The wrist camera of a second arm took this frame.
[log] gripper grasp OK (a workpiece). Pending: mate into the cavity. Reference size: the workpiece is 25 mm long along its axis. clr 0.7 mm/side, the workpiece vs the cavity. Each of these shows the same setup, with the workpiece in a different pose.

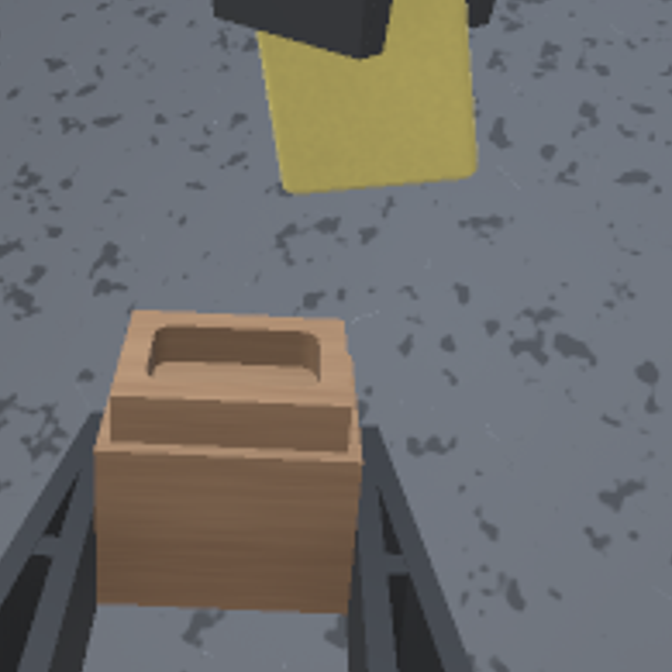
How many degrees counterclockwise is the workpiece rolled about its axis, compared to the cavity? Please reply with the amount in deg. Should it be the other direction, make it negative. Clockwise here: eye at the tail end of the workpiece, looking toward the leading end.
-5

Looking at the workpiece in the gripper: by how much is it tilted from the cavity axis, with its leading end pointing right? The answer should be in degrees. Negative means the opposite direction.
11

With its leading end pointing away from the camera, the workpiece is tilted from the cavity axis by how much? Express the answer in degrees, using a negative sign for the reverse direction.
4

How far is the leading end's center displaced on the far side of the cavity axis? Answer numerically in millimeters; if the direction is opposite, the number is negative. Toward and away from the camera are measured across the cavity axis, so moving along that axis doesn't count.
-8.8
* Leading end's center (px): [379, 166]
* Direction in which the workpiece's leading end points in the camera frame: [0.15, 0.89, 0.44]

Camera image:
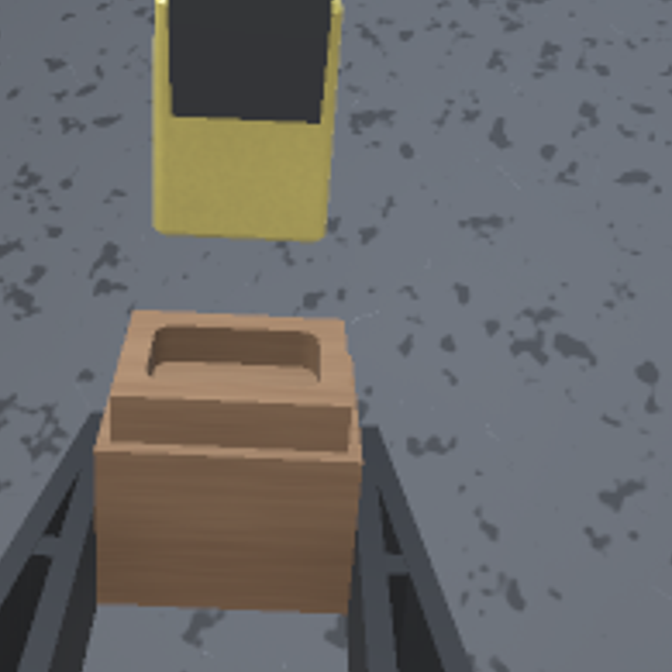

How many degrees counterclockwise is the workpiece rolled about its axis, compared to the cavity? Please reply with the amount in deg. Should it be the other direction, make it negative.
0

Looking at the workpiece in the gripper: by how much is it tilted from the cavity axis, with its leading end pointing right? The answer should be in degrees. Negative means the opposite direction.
0

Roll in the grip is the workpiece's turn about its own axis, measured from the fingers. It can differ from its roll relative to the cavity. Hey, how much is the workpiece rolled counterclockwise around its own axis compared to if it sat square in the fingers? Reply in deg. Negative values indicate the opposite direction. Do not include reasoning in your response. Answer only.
0

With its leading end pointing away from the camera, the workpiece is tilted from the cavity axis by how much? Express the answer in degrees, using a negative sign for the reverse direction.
0

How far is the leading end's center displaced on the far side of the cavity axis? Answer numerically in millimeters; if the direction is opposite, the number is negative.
0.0
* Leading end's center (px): [240, 221]
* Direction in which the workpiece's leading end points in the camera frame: [-0.05, 0.92, 0.38]

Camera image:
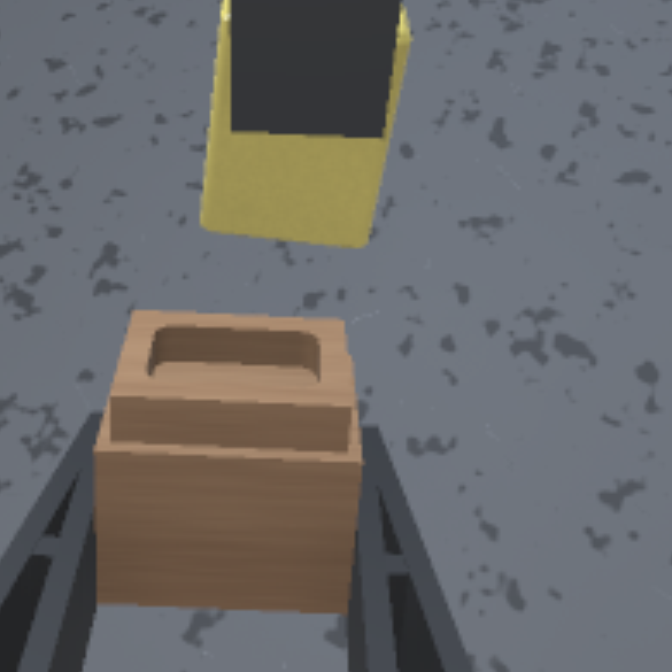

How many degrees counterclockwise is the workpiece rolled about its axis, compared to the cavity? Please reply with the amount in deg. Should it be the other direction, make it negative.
0

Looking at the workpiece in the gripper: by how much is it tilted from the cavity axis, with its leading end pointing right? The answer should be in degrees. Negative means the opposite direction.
-4

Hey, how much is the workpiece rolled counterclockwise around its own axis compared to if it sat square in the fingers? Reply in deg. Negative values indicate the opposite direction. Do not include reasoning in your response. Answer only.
0

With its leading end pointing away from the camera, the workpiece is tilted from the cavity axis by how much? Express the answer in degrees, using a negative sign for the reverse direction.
10

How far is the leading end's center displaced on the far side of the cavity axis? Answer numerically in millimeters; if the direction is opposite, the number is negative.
1.5
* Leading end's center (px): [284, 217]
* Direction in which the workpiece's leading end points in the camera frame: [-0.13, 0.84, 0.53]

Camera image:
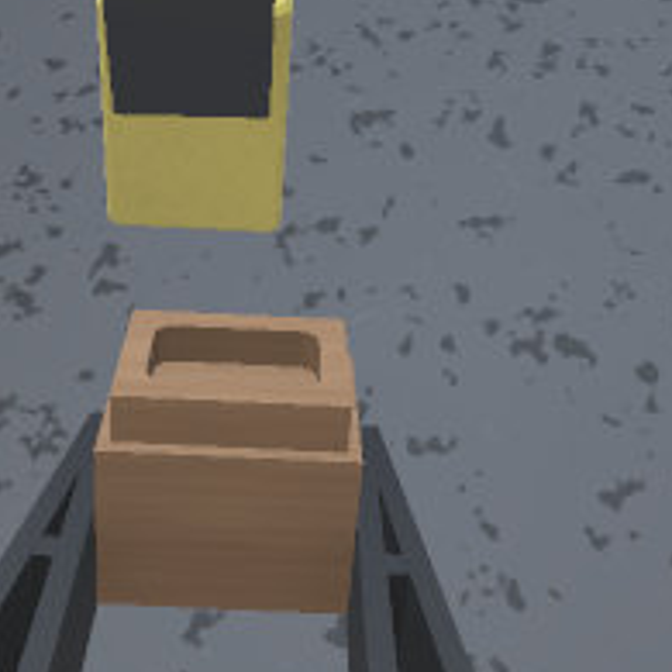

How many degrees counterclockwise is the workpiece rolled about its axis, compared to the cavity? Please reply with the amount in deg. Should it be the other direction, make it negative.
0

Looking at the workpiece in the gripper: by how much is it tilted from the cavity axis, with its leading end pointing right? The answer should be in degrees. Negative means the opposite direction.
1

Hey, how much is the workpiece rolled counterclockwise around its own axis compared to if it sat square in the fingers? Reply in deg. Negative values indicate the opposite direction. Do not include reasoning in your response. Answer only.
0

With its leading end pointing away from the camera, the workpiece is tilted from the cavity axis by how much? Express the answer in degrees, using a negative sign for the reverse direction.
8

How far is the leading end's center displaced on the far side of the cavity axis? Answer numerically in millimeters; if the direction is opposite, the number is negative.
0.5
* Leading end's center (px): [197, 206]
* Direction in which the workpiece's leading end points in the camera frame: [-0.05, 0.86, 0.51]

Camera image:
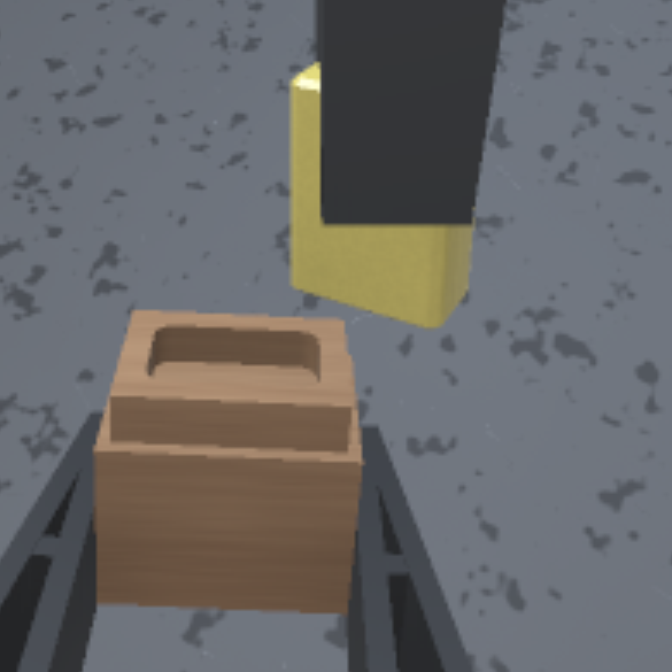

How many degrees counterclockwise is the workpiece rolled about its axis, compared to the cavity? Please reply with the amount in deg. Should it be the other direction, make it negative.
-29

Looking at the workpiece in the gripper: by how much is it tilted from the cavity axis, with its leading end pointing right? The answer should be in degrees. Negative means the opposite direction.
3

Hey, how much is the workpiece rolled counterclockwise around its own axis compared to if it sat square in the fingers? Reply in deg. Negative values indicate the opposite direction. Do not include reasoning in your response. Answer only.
-29

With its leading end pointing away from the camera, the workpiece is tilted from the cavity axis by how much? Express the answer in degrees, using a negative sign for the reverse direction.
3

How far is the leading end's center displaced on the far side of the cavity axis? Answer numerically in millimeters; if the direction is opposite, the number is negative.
1.0
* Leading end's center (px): [378, 291]
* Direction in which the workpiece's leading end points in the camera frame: [0.00, 0.90, 0.43]
